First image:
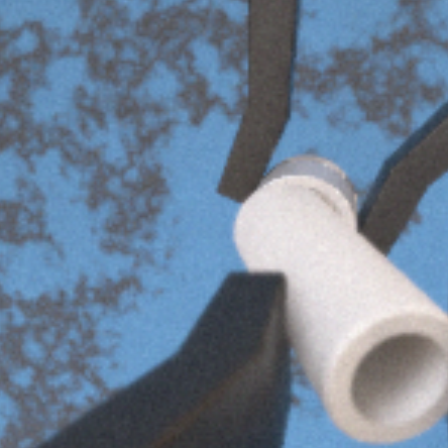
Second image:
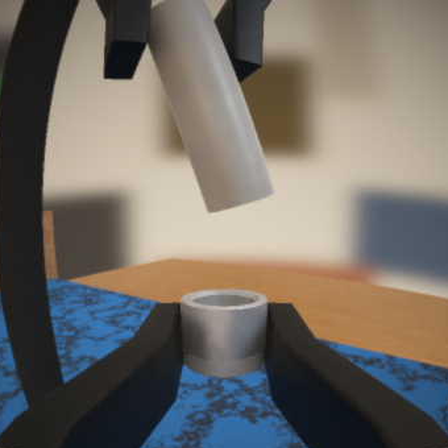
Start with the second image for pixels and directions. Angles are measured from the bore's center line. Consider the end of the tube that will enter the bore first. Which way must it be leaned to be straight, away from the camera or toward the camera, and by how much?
Toward the camera, 10.2°
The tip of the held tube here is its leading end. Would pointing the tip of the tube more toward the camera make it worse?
No
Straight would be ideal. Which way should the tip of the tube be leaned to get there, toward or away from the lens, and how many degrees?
Toward the lens, 10.2°
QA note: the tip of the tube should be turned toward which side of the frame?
Left
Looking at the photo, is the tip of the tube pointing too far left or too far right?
It's pointing too far right.
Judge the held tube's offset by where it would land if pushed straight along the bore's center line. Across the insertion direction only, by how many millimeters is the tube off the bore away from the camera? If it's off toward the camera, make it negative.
-10 mm
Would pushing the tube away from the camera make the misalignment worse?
No
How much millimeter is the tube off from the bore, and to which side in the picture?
5 mm to the right
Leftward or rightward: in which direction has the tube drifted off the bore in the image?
Rightward
